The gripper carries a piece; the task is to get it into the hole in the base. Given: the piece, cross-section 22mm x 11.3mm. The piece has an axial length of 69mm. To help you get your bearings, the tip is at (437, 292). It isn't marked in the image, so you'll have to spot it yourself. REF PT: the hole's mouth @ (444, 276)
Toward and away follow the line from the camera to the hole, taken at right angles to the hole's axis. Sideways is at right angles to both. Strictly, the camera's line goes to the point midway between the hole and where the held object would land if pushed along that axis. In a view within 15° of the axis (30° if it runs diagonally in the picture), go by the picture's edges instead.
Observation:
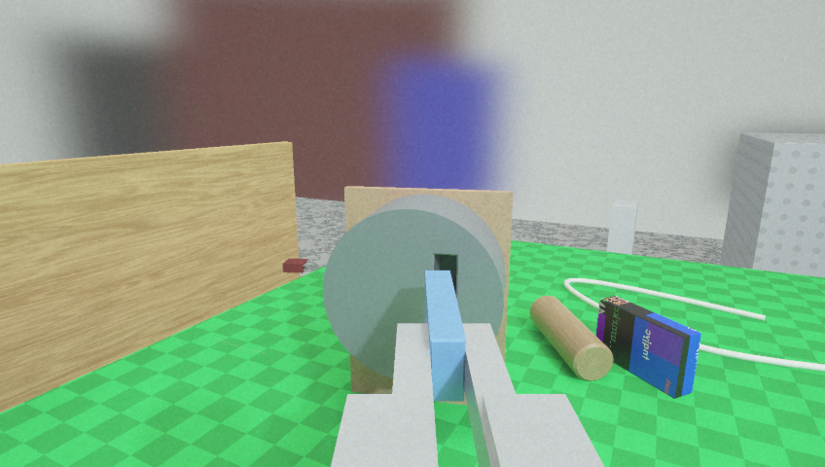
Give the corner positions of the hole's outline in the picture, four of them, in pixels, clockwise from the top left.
(433, 254), (456, 256), (455, 297), (433, 295)
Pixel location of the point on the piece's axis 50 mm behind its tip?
(443, 343)
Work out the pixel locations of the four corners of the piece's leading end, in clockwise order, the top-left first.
(426, 271), (448, 271), (447, 313), (425, 313)
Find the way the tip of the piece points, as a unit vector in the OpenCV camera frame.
[0.00, -0.24, 0.97]
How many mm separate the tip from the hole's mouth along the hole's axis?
25.9 mm
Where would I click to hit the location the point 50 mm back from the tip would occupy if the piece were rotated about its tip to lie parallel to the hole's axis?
(416, 342)
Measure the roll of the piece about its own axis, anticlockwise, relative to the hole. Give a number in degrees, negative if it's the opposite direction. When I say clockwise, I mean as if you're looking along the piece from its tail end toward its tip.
0
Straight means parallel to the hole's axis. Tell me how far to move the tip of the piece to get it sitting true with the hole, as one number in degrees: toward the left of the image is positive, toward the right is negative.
-11°
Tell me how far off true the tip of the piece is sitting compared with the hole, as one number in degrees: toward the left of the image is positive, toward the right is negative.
11°
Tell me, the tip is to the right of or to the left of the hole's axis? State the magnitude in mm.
Left, 0.5 mm
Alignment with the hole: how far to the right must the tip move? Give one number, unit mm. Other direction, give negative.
0.5
